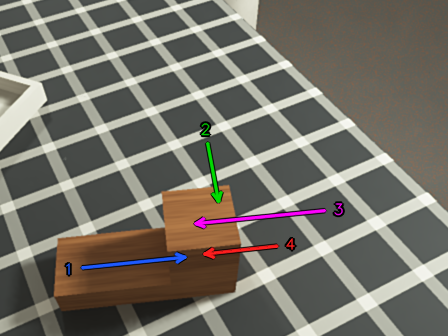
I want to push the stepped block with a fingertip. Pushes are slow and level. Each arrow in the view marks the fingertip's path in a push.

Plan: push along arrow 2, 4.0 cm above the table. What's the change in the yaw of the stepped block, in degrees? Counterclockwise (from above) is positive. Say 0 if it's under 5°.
-14
